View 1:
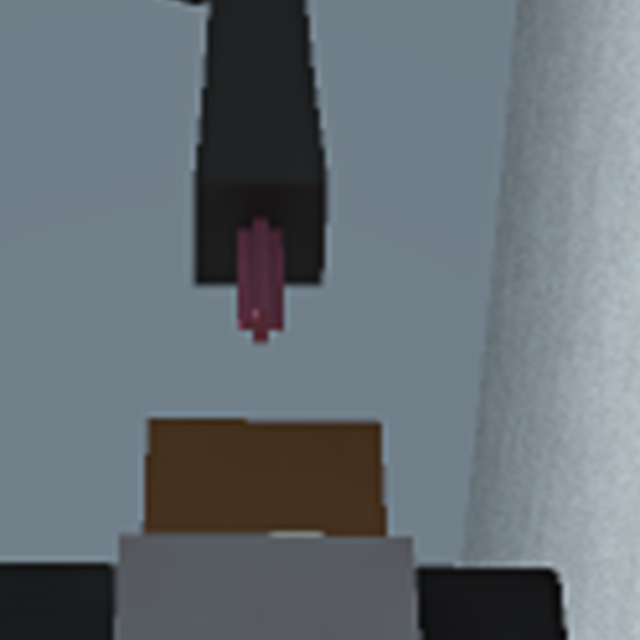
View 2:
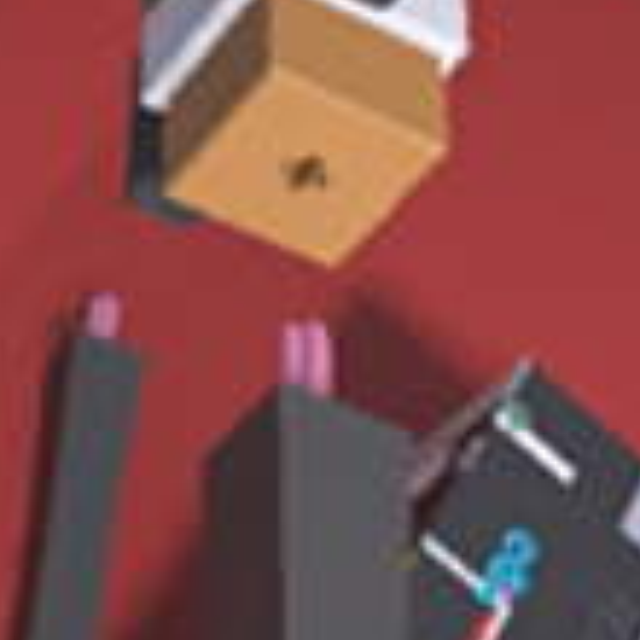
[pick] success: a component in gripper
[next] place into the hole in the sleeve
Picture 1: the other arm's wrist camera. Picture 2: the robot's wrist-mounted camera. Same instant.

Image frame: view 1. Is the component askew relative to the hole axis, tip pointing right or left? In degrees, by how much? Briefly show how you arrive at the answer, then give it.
Tip at (260, 326)
30 mm back along its center line: (257, 99)
If it were straight, that would be at (257, 98)
The difference has a component of 0.1 px left
At about 11.29 px/mm, that's 0.1 / 11.29 = 0.0 mm
Its rear end leans asin(0.0 / 30) = 0° that way
Final answer: 0°

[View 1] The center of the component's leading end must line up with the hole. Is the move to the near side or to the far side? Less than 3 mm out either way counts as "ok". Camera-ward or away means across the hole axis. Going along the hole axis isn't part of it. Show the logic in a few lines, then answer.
View 1: tip at (260, 326), hole at (261, 494)
View 2: tip at (304, 336), hole at (303, 174)
Let g be the gap along the axis, d the offset away from view 1's camera, and s the offset to the right in view 1
s ≈ 0.1 mm
In view 1 it looks 13.2 mm out along the axis: 0.74 g - 0.68 d = 13.2
In view 2 it looks 12.3 mm out along the axis: 0.68 g + 0.42 d + 0.6 s = 12.3
Solving: g = 17.9 mm, d = 0.1 mm
Final answer: ok
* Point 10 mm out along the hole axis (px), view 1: (260, 397)
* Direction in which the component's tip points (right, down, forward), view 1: [-0.01, 0.80, -0.60]
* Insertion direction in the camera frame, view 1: [-0.01, 0.80, -0.60]
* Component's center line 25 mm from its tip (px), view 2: (306, 599)
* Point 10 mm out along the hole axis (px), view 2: (304, 261)
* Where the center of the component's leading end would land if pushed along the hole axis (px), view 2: (302, 174)
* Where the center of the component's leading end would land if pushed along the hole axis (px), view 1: (262, 494)
